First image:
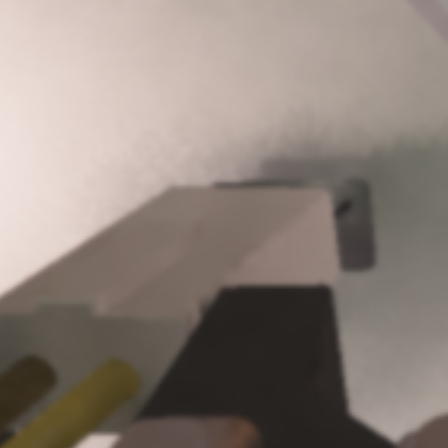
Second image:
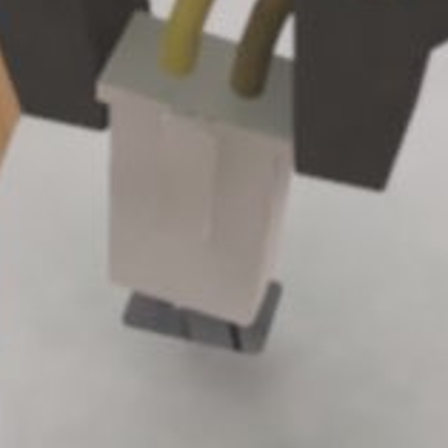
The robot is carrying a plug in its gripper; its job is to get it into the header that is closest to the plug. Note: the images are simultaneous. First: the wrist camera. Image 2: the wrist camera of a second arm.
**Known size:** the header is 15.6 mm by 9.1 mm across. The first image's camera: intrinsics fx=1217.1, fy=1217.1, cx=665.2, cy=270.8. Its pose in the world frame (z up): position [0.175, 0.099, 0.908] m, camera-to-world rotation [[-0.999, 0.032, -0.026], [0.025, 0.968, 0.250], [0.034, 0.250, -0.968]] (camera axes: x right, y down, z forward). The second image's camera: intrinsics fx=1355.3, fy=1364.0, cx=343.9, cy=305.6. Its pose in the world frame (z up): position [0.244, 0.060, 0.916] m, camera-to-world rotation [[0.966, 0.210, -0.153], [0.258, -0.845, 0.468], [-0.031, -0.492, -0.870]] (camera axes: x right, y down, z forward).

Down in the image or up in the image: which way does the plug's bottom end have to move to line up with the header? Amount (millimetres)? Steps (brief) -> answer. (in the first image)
Leading end at (255, 231), header at (291, 227)
Gap along the axis ≈ 9.3 mm
Pushed straight in, it lands at (283, 210)
Its miss has a component of 16.7 px up in the image
Scale that way ≈ 10.25 px/mm
Offset = 16.7 / 10.25 = 1.6 mm
Answer: 1.6 mm down
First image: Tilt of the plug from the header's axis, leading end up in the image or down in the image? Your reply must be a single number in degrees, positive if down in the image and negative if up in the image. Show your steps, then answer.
Leading end at (255, 231)
20 mm back along its center line: (138, 327)
If it were straight, that would be at (174, 292)
The difference has a component of 36.5 px down in the image
At about 13.28 px/mm, that's 36.5 / 13.28 = 2.7 mm
Its back end leans asin(2.7 / 20) = 8° that way, so its leading end points up in the image
Answer: -8
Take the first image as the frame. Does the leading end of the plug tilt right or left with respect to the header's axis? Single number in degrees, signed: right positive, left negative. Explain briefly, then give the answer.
Leading end at (255, 231)
20 mm back along its center line: (138, 327)
If it were straight, that would be at (174, 292)
The difference has a component of 41.8 px left
At about 13.92 px/mm, that's 41.8 / 13.92 = 3.0 mm
Its back end leans asin(3.0 / 20) = 9° that way, so its leading end points right
Answer: 9
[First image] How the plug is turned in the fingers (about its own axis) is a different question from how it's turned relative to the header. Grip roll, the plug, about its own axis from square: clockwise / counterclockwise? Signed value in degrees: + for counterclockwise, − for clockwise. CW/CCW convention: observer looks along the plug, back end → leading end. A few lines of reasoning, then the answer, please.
Across its leading end, its midline runs from (248, 186) to (262, 276)
Square in the fingers, that would run from (248, 186) to (261, 276)
So it's rolled about 1° counterclockwise
Answer: 1
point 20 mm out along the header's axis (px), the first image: (225, 280)
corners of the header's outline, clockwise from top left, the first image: (203, 182), (369, 177), (377, 270), (215, 275)
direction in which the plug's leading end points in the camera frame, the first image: [0.12, -0.38, 0.92]
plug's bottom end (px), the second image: (191, 272)
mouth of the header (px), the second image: (202, 303)
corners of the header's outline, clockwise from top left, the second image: (146, 252), (285, 282), (261, 357), (118, 325)
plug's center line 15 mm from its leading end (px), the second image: (201, 175)
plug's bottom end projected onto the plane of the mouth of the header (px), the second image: (203, 318)
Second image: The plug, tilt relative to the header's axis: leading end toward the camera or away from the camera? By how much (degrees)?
2° toward
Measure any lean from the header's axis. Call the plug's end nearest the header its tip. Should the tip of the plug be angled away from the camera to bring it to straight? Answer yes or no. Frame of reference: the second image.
yes
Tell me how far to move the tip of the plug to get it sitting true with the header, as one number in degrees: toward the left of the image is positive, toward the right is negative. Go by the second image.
-12°
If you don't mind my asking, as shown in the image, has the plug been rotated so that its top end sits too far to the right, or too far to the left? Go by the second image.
Its top end sits 12° too far to the right.
